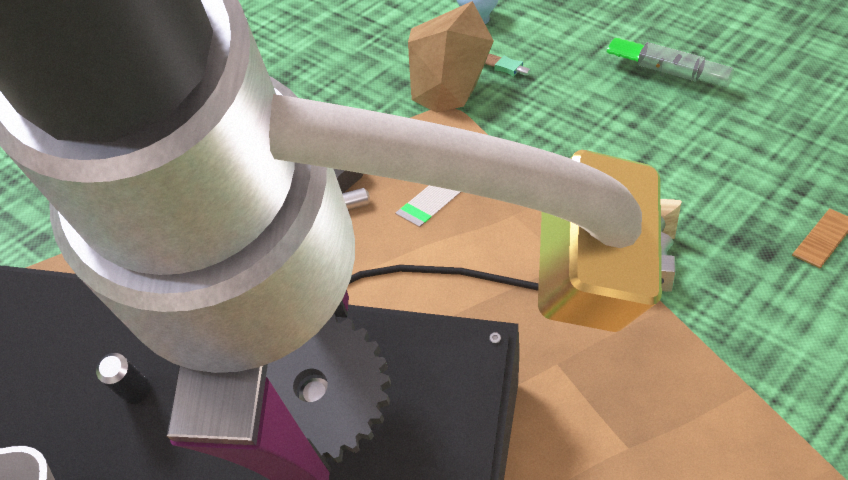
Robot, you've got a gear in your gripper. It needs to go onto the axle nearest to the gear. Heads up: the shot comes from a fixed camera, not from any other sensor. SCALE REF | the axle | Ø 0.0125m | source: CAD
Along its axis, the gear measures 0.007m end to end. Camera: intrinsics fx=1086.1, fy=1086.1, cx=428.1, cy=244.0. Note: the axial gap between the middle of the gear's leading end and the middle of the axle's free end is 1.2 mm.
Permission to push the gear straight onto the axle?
Yes. It's lined up and straight, so slide it straight on.
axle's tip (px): [314, 392]
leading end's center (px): [313, 391]
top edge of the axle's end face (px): [314, 381]
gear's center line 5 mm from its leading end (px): [311, 386]
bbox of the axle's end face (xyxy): [303, 381, 325, 403]
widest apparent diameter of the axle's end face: 23 px
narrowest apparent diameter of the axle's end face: 21 px
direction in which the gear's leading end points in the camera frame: [0.09, 0.42, 0.90]
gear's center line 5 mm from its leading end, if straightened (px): [311, 386]
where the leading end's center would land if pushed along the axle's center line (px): [314, 391]
